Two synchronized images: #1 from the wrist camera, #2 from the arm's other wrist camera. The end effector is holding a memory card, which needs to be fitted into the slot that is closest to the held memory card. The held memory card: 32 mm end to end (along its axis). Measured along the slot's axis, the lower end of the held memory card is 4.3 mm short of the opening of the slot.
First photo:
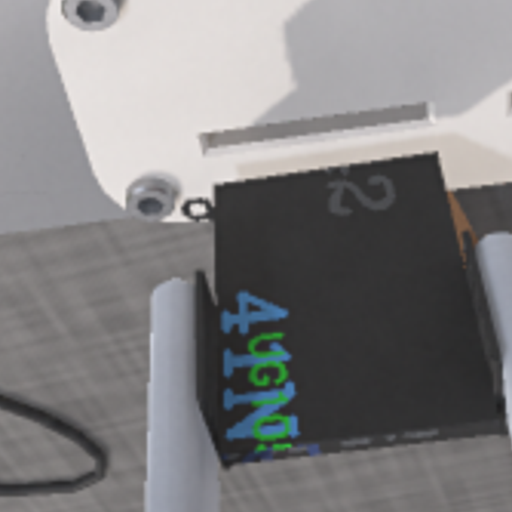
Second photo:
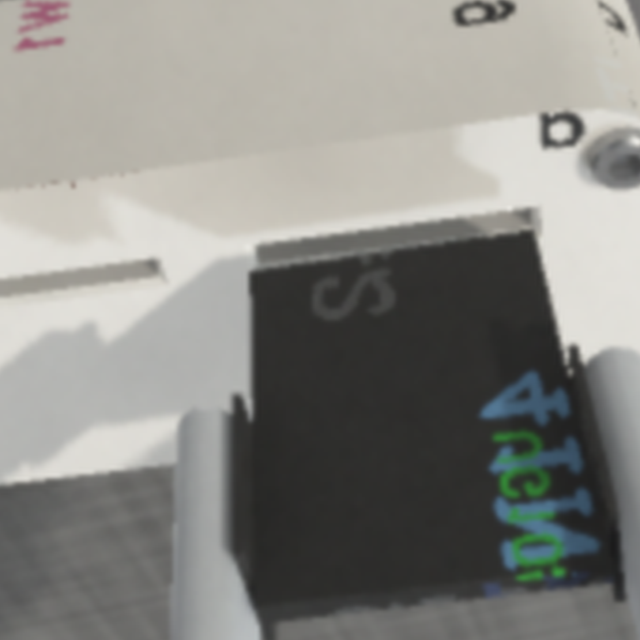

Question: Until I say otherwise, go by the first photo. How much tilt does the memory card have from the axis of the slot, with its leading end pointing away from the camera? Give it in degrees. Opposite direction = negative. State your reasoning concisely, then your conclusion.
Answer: Leading end at (325, 173)
30 mm back along its center line: (356, 424)
If it were straight, that would be at (356, 424)
The difference has a component of 0.0 px closer to the camera
At about 6.56 px/mm, that's 0.0 / 6.56 = 0.0 mm
Its rear end leans asin(0.0 / 30) = 0° that way
Answer: 0

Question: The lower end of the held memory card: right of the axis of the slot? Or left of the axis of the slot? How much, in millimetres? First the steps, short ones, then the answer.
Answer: Leading end at (325, 173), slot at (316, 129)
Gap along the axis ≈ 4.3 mm
Pushed straight in, it lands at (321, 145)
Its miss has a component of 3.1 px right
Scale that way ≈ 9.21 px/mm
Offset = 3.1 / 9.21 = 0.3 mm
Answer: 0.3 mm right

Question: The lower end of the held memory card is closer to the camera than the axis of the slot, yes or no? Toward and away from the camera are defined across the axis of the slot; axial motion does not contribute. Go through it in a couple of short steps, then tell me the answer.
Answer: The first photo: leading end at (325, 173), slot at (316, 129)
The second photo: leading end at (391, 256), slot at (393, 240)
Let g be the gap along the axis, d the offset away from the first photo's camera, and s the offset to the right in the first photo
s ≈ 0.3 mm
In the first photo it looks 4.7 mm out along the axis: 0.69 g + 0.72 d = 4.7
In the second photo it looks 1.3 mm out along the axis: 0.7 g - 0.71 d = 1.3
Solving: g = 4.3 mm, d = 2.4 mm
Answer: no

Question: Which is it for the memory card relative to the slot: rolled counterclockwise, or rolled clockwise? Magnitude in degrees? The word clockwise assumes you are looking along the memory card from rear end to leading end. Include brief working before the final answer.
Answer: Across its leading end, its midline runs from (214, 189) to (438, 156)
Matched to the slot, that would run from (214, 188) to (438, 158)
So it's rolled about 1° counterclockwise
Answer: 1 degree counterclockwise

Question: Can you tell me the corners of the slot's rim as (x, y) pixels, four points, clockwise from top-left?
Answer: (204, 137), (428, 106), (429, 122), (208, 152)

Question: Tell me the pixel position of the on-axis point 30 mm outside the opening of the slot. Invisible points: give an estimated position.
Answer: (345, 366)

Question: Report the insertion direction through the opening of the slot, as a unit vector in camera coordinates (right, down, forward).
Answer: [0.00, -0.63, 0.78]

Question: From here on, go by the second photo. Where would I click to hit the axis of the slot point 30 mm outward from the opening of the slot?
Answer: (431, 537)

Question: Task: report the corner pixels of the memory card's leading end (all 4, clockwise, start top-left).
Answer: (248, 268), (534, 226), (536, 244), (253, 285)

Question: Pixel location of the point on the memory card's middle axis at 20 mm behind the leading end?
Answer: (415, 450)

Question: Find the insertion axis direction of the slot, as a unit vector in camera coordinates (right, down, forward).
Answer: [0.00, -0.63, 0.78]

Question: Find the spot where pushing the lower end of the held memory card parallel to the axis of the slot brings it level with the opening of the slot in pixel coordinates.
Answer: (387, 221)
